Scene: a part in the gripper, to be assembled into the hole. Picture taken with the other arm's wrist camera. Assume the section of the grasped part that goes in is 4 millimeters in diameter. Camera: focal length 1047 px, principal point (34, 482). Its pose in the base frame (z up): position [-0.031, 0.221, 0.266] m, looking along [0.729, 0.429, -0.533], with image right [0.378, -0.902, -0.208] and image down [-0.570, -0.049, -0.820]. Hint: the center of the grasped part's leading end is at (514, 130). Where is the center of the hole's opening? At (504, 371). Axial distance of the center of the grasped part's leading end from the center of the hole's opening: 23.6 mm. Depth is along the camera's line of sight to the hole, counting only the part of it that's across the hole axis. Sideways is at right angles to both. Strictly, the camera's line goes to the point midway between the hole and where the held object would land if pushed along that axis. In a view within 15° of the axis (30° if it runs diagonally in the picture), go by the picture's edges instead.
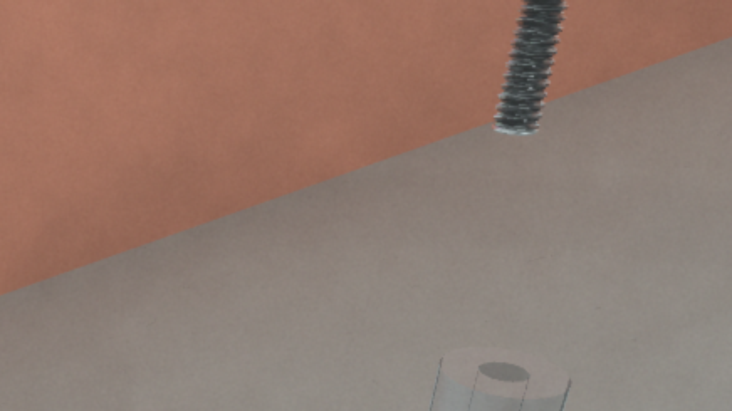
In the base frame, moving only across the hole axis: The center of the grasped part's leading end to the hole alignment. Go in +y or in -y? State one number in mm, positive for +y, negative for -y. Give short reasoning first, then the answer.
Move right ≈ 4.2 mm, along [-0.05, -0.98, -0.18]
Move away from the camera ≈ 3.0 mm, along [0.99, -0.03, -0.13]
y: 4.2 × -0.98 + 3.0 × -0.03 = -4.2 mm
So: -4.2
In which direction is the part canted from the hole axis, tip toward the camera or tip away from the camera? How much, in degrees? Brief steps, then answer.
Tip at (514, 130)
10 mm back along its center line: (543, 6)
If it were straight, that would be at (543, 6)
The difference has a component of 0.0 px toward the camera
At about 1.39 px/mm, that's 0.0 / 1.39 = 0.0 mm
Its rear end leans asin(0.0 / 10) = 0° that way
So: 0°
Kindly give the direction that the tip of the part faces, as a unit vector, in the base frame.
[-0.12, 0.18, -0.98]
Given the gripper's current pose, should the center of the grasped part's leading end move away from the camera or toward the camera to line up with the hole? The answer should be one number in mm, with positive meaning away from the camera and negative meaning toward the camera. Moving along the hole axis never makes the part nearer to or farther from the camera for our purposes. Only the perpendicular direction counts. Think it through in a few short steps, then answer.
Tip at (514, 130), hole at (504, 371)
Gap along the axis ≈ 23.6 mm
Pushed straight in, it lands at (456, 375)
Its miss has a component of 11.7 px toward the camera
Scale that way ≈ 3.91 px/mm
Offset = 11.7 / 3.91 = 3.0 mm
So: 3.0
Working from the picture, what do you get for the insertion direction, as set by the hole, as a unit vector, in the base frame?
[-0.12, 0.18, -0.98]
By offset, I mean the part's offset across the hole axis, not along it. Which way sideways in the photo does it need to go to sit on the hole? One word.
right
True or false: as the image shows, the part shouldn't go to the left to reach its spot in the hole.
True
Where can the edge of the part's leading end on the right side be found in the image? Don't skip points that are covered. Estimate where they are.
(538, 133)
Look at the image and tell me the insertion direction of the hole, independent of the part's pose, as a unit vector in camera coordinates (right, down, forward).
[-0.01, 0.86, 0.51]
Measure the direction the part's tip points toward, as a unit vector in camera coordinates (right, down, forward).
[-0.01, 0.86, 0.51]
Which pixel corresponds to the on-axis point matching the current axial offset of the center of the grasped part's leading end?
(567, 129)
